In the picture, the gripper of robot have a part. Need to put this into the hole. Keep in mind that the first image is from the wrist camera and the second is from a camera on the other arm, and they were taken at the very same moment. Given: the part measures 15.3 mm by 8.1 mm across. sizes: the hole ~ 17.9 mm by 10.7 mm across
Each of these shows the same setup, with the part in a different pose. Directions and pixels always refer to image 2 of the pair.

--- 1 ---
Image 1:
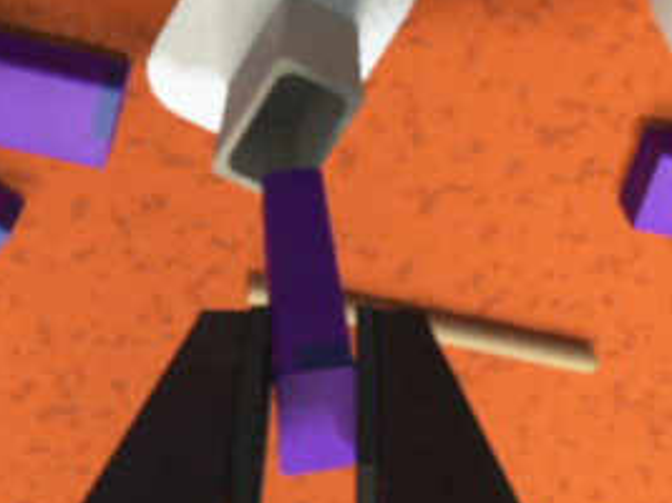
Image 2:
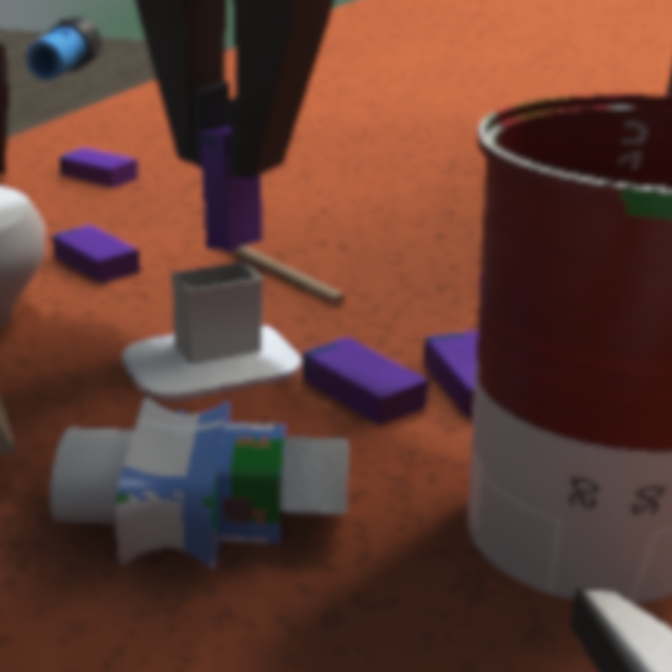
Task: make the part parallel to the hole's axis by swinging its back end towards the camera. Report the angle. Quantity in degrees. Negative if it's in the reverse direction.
9
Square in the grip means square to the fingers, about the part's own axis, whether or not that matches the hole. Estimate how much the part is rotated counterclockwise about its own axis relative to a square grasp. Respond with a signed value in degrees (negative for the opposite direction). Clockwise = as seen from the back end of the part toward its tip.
-1
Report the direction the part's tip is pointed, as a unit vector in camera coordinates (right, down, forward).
[0.06, 0.93, 0.37]

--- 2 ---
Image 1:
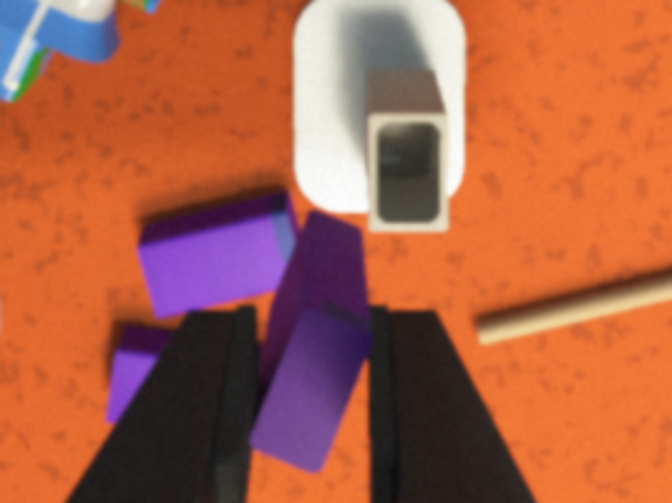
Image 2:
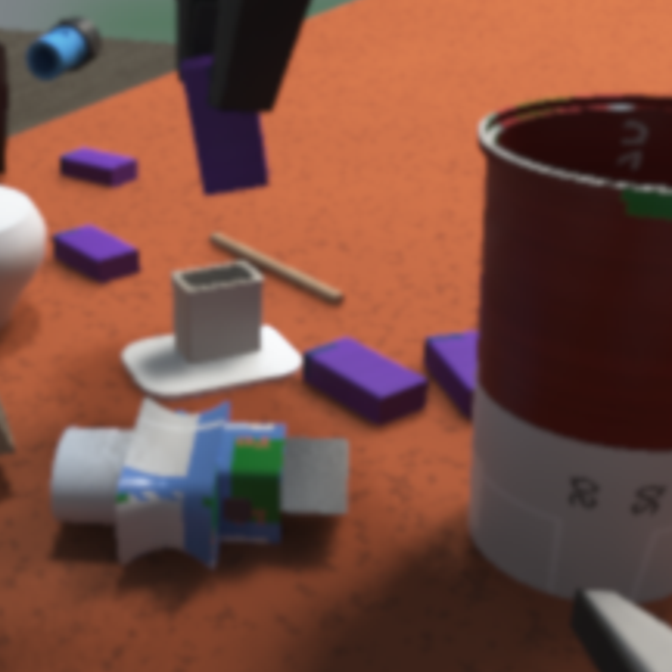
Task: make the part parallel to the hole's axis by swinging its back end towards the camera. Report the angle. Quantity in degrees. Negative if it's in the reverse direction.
-3
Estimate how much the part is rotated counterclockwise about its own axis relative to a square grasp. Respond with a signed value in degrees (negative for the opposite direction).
-23
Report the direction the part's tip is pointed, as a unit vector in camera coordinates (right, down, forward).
[0.19, 0.82, 0.54]

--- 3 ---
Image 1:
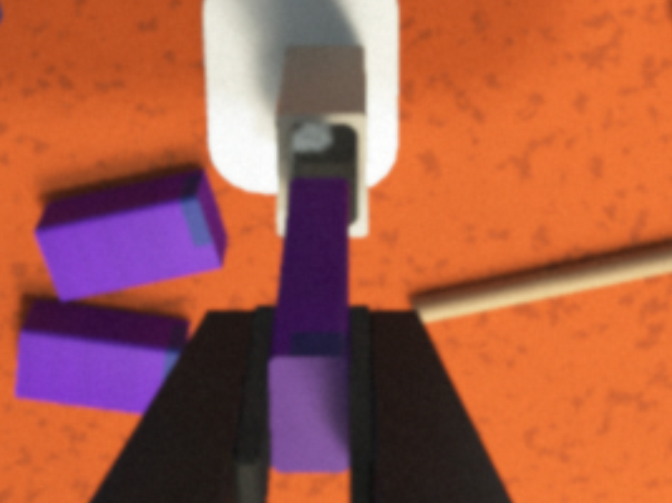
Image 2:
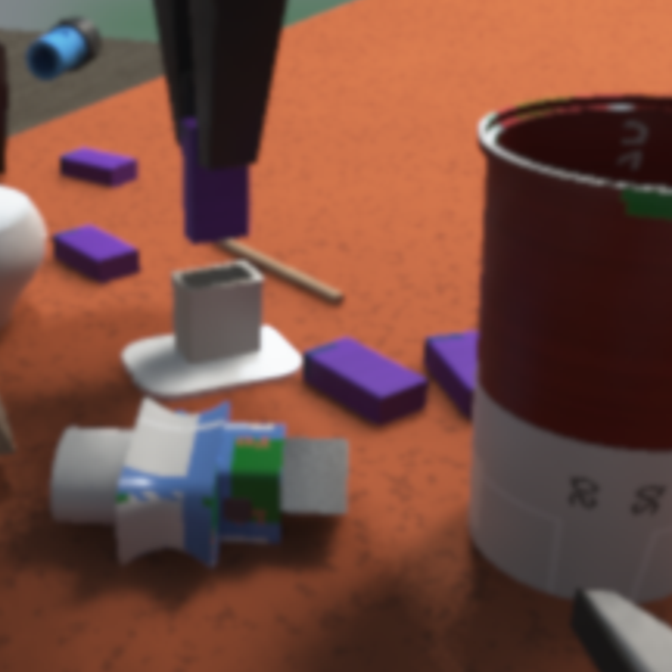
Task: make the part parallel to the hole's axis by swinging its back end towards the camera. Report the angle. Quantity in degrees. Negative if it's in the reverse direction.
0
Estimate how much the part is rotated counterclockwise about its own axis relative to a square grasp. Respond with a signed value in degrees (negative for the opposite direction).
0
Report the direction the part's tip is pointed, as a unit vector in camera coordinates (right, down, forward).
[0.03, 0.86, 0.51]
